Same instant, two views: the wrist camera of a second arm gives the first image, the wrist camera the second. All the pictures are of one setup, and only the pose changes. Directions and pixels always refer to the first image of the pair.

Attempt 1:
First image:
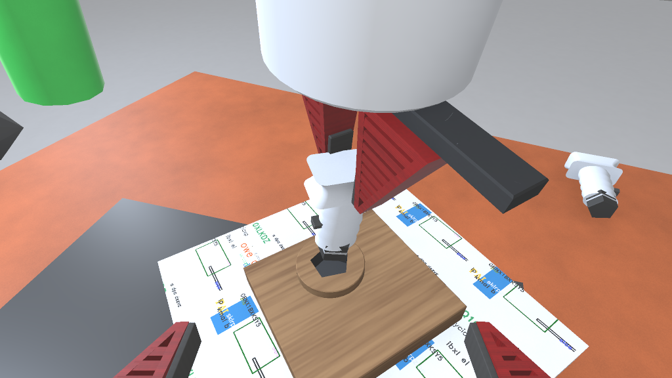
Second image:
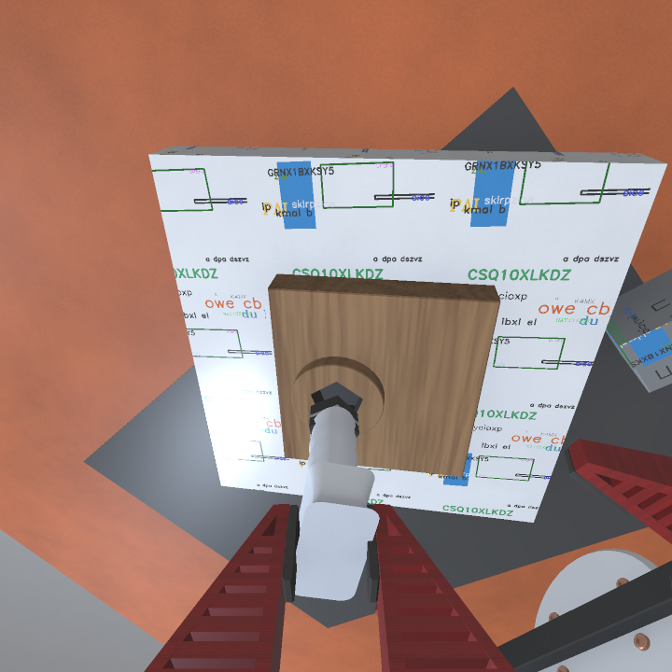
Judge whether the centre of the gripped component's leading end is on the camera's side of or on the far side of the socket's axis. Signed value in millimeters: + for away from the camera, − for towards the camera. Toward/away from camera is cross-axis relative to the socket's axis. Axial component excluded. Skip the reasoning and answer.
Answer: 1.2

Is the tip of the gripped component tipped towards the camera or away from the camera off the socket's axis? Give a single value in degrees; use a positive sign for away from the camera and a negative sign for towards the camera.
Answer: 5

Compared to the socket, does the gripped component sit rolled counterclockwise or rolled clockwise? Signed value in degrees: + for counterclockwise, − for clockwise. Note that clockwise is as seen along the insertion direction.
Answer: -11
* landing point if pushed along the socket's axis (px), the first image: (333, 259)
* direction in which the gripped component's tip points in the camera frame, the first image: [-0.14, 0.69, 0.71]

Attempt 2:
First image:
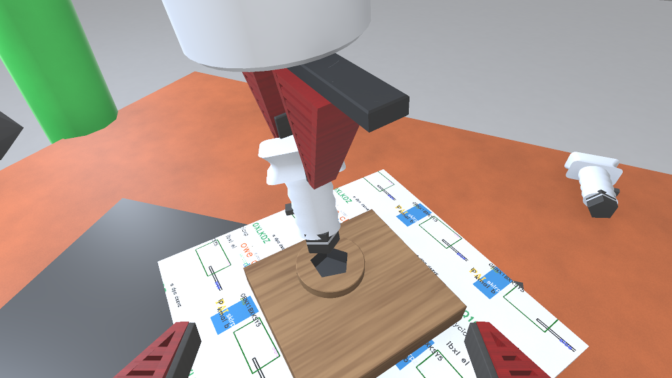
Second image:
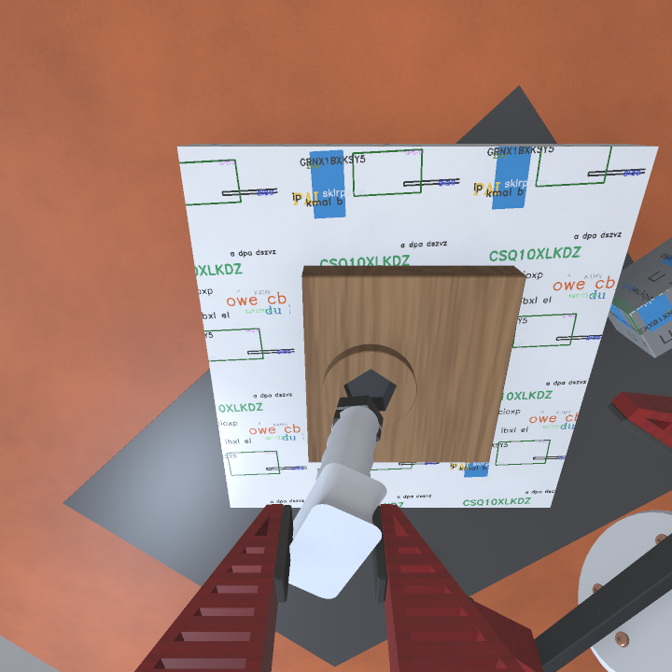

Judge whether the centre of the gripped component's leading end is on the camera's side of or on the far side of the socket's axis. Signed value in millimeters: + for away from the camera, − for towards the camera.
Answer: 3.9

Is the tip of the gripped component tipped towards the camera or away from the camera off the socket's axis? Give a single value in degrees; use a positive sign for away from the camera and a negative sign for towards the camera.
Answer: -9

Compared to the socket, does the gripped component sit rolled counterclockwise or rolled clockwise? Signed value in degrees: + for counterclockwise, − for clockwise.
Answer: -22
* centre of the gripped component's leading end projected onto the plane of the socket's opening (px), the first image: (323, 256)
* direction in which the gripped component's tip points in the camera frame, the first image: [0.15, 0.83, 0.54]

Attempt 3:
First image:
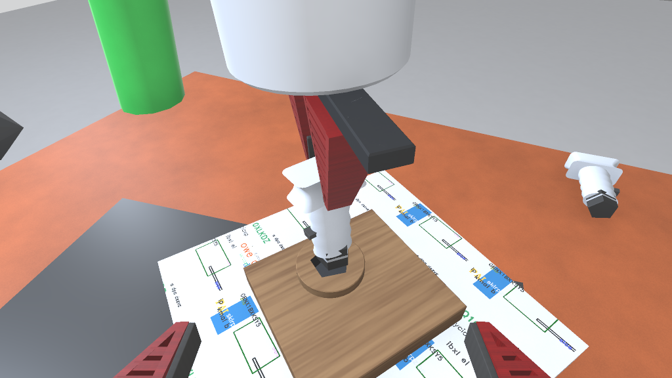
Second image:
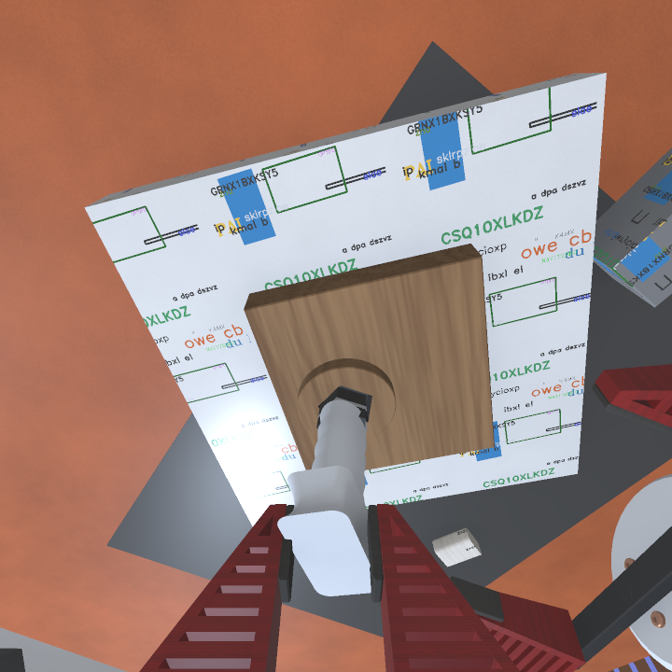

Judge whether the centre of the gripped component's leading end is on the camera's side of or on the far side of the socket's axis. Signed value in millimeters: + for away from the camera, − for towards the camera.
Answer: 1.2

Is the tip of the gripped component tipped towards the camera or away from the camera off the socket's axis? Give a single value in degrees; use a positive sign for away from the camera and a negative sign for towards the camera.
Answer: -5

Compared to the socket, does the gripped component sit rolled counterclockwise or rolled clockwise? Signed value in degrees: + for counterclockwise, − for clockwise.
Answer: 4
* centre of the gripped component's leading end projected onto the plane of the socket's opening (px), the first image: (334, 259)
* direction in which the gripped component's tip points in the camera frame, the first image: [0.07, 0.81, 0.59]

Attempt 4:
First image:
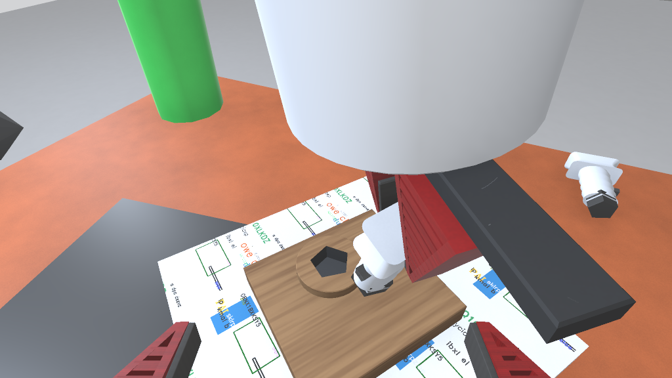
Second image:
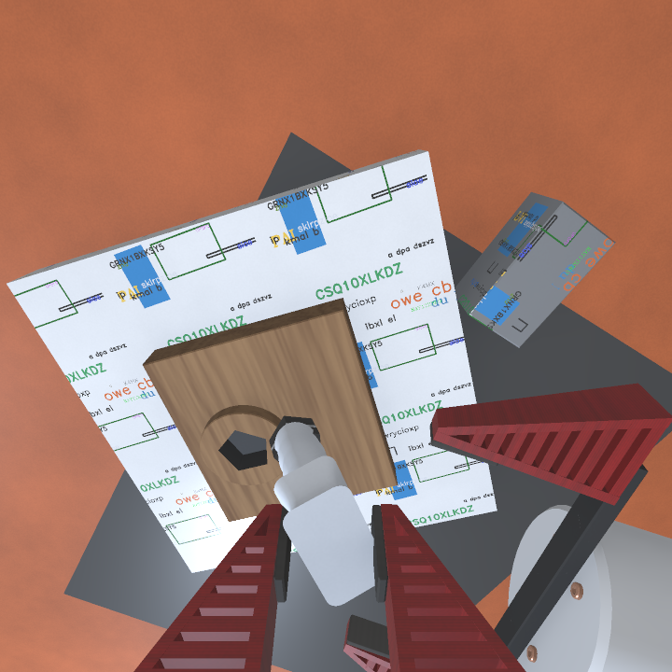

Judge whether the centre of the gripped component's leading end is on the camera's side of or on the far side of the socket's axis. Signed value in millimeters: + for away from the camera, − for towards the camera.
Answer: -16.9

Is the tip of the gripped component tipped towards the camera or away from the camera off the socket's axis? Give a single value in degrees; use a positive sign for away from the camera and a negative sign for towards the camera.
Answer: 14

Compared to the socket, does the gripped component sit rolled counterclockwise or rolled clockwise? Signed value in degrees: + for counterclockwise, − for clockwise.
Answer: 4
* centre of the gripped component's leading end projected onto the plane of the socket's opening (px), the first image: (368, 288)
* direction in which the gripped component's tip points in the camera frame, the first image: [-0.18, 0.55, 0.82]

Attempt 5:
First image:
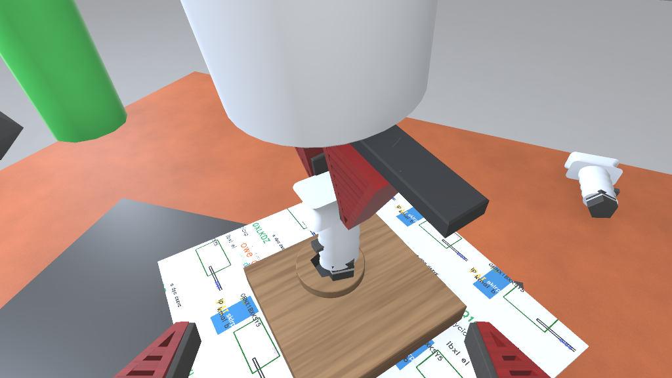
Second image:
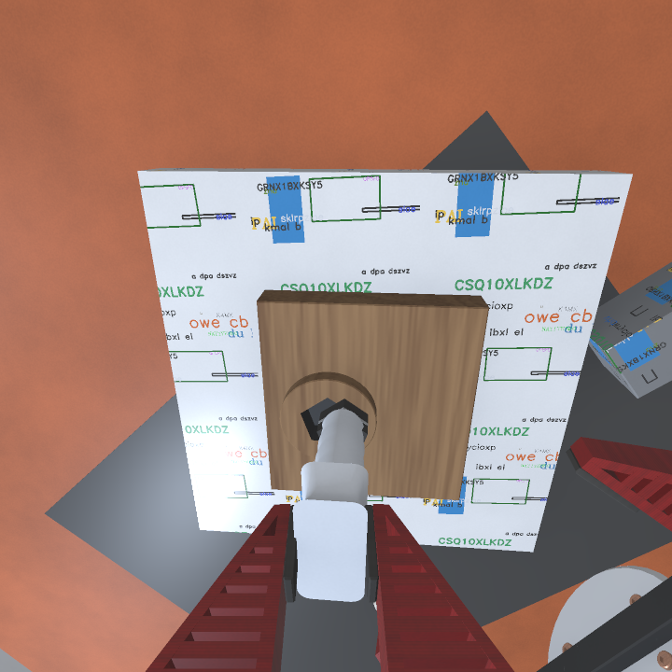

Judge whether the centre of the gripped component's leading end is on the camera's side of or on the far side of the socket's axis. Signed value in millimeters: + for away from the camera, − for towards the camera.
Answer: -4.8

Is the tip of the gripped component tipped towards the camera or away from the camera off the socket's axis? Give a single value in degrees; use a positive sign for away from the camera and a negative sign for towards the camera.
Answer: 0

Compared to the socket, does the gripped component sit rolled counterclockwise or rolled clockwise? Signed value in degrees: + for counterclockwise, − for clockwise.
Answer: 0
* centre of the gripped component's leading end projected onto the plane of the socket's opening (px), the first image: (339, 267)
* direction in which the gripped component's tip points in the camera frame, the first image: [0.02, 0.75, 0.66]

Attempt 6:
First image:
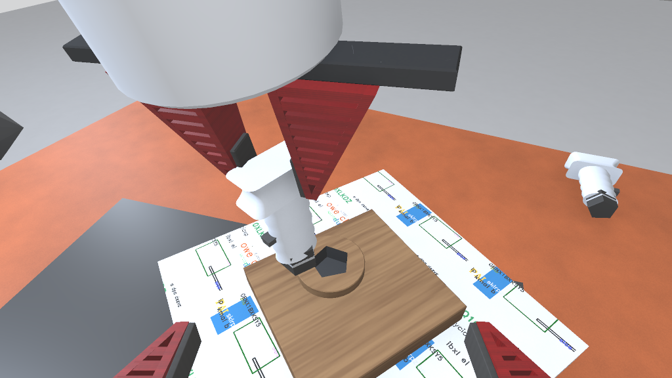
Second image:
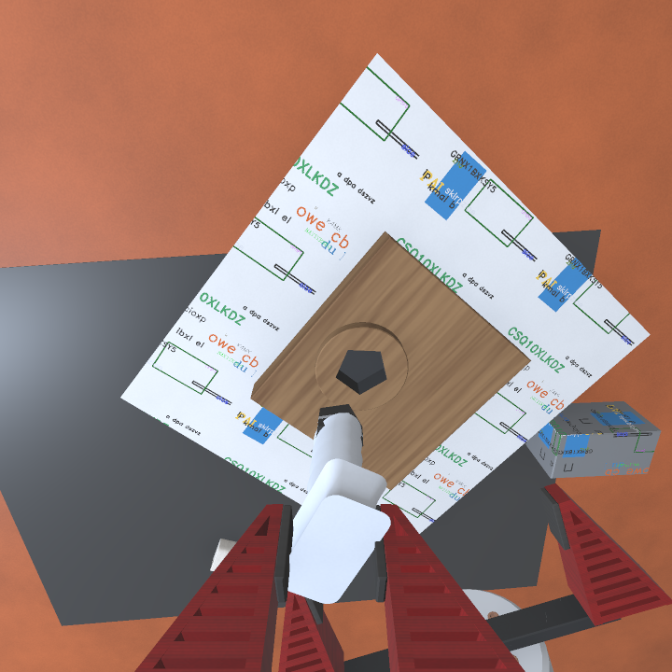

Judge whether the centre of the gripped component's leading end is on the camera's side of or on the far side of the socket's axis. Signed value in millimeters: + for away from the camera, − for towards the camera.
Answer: -8.8

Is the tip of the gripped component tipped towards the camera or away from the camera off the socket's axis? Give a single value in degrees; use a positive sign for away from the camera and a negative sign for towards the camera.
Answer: -3

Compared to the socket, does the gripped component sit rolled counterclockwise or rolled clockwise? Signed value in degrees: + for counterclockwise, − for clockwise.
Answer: 14
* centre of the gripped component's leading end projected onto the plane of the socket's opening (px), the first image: (302, 277)
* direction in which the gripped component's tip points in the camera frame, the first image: [0.09, 0.77, 0.63]
